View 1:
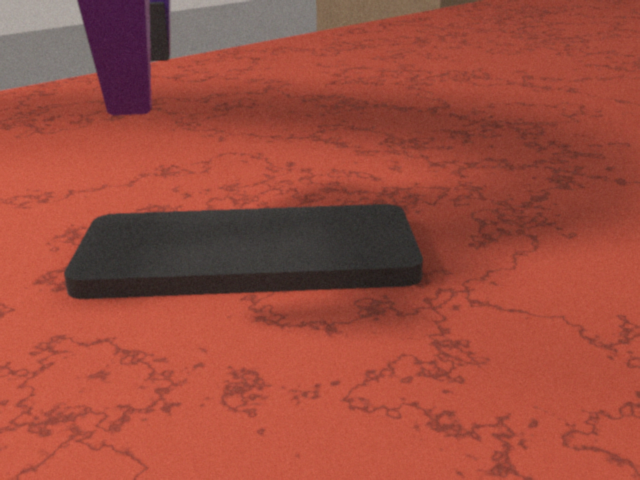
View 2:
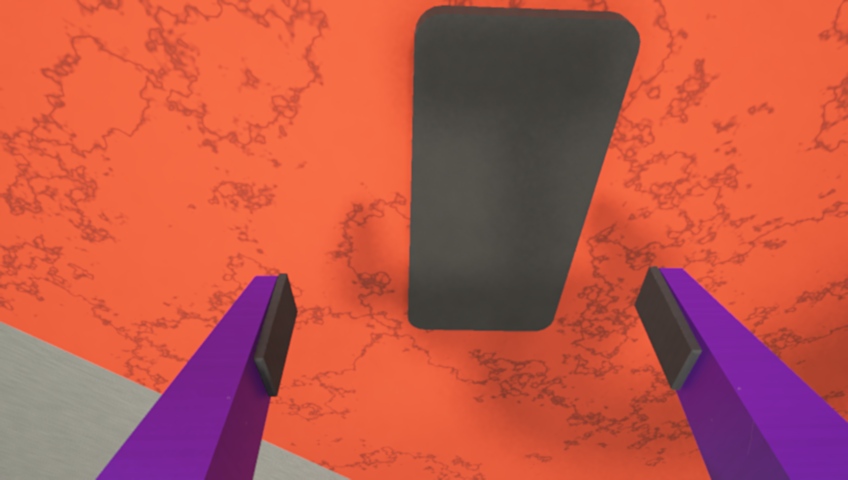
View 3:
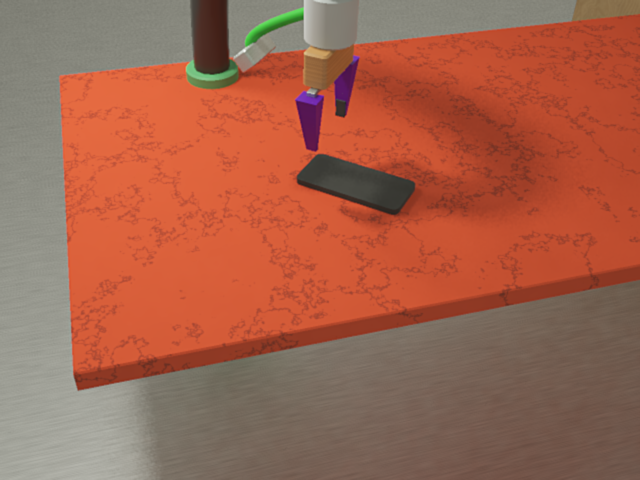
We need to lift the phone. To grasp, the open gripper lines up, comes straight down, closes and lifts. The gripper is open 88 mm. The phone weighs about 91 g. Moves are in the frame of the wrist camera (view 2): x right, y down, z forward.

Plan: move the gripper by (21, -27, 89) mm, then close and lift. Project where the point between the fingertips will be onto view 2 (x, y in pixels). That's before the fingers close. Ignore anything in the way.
(496, 205)

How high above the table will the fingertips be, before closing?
5 mm

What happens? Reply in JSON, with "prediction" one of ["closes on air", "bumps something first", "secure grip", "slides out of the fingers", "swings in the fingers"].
{"prediction": "secure grip"}
